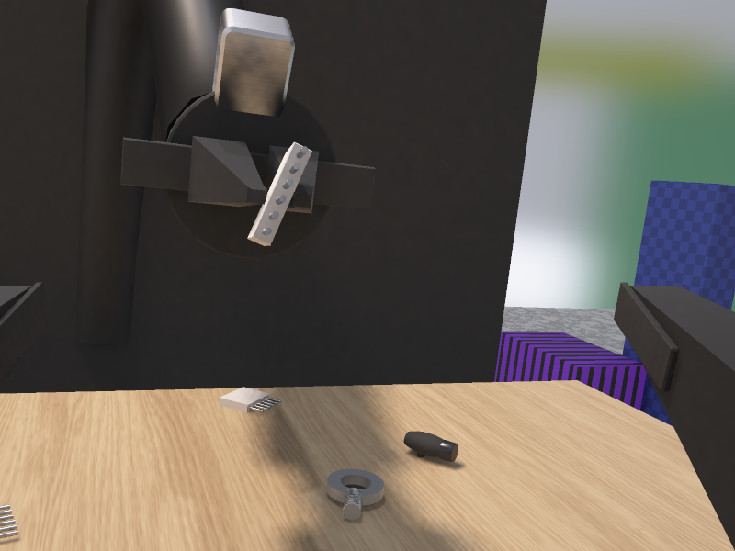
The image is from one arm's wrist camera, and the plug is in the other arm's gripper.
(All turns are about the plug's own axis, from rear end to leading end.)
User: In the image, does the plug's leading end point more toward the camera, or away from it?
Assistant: Toward

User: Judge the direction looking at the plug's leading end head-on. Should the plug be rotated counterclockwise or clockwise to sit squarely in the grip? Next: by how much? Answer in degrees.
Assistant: Counterclockwise, 20°
